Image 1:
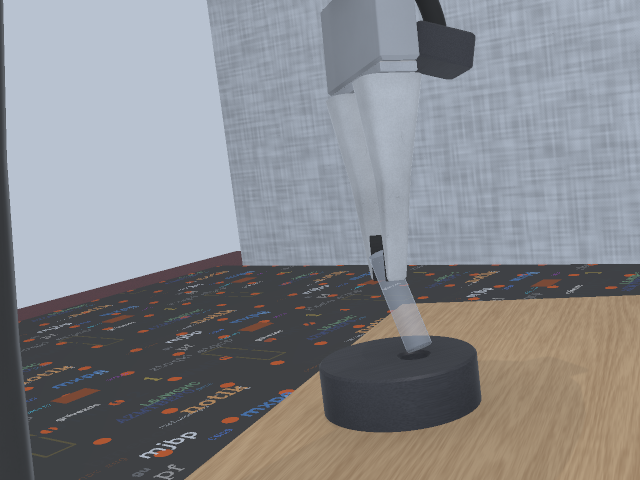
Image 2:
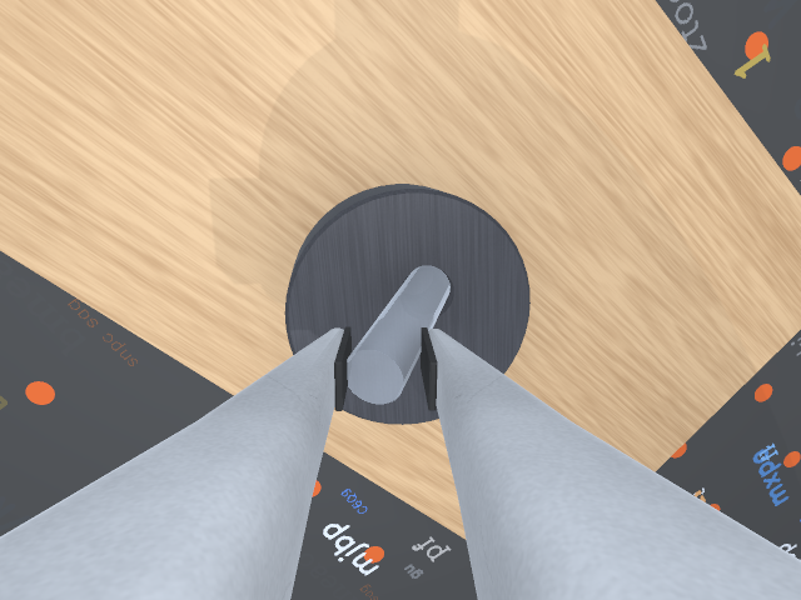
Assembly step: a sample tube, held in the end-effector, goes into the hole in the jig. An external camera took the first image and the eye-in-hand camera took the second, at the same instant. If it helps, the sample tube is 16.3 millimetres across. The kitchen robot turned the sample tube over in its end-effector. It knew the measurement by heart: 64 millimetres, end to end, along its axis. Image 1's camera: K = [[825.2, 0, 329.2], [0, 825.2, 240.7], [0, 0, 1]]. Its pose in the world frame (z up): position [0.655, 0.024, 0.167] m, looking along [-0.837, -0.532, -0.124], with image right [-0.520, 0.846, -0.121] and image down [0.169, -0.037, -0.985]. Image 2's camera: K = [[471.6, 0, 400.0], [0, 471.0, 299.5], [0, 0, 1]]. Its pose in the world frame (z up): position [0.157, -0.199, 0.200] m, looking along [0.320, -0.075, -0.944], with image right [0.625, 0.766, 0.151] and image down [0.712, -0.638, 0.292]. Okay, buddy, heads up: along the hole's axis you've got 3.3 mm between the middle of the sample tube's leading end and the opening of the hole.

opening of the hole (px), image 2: [427, 293]
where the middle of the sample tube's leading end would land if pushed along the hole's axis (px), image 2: [427, 282]
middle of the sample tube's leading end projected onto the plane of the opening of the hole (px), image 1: [420, 353]
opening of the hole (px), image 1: [413, 354]
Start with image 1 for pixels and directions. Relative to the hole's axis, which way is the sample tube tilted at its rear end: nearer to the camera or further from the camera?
further
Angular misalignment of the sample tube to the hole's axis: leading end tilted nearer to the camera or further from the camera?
nearer
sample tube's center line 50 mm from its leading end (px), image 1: [389, 273]
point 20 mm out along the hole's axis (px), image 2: [439, 310]
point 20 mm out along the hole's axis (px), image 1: [410, 322]
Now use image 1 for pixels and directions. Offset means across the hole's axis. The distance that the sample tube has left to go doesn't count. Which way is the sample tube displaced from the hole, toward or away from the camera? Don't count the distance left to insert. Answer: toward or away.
away
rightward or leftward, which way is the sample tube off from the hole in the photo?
rightward
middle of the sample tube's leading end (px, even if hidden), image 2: [429, 285]
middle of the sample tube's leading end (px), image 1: [419, 348]
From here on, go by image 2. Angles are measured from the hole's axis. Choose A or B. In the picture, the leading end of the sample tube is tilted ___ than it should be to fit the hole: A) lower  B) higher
B
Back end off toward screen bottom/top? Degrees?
Toward screen bottom, 6.9°
